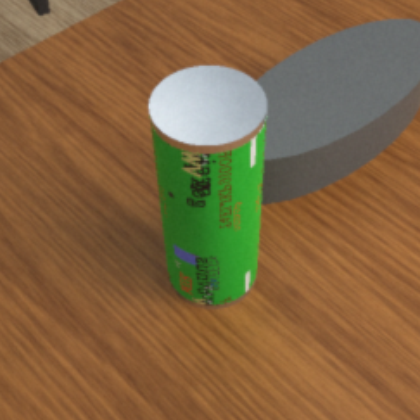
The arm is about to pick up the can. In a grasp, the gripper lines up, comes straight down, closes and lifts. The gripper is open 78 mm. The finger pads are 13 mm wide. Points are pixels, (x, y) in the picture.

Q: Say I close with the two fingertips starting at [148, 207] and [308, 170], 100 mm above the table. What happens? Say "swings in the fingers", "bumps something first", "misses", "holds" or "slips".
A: slips
